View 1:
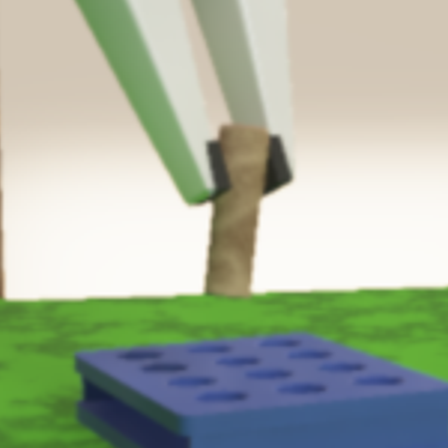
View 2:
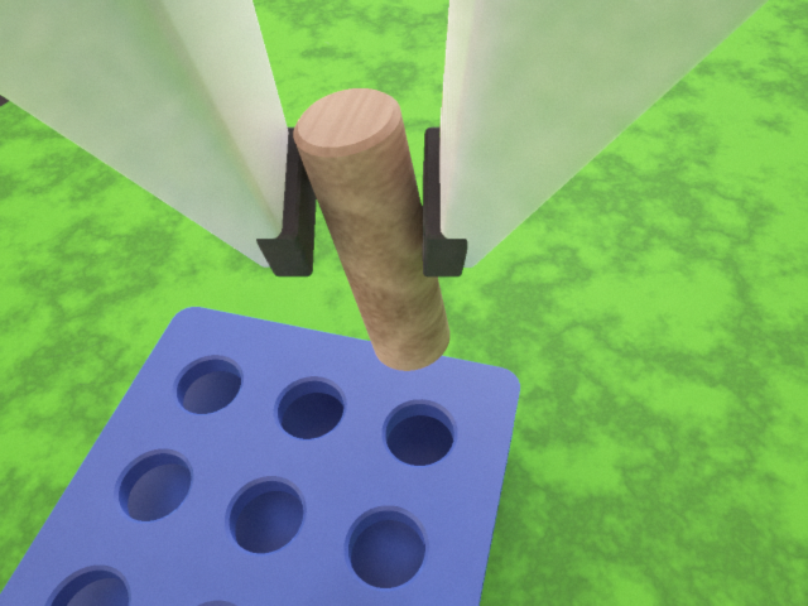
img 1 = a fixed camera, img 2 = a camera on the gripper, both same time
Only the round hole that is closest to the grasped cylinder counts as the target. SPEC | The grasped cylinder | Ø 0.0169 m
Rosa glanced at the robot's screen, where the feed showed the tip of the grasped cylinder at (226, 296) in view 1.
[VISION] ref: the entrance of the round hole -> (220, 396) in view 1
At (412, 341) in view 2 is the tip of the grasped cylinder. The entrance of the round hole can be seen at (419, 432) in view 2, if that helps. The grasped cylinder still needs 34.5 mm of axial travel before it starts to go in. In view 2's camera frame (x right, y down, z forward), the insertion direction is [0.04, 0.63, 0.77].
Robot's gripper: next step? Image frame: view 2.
Swing the grasped cylinder's top 8° to the right, pivoting on its bottom. Move the grasped cylinder 1 mm to the right and 4 mm nearer to the camera. Then guide it straight in.
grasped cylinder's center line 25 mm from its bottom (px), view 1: (234, 222)
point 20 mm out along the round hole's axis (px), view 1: (219, 338)
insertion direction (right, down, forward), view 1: [0.02, 0.99, 0.12]
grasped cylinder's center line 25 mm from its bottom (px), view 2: (388, 262)
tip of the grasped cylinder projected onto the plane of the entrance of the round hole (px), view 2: (416, 420)
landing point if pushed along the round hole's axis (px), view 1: (228, 397)
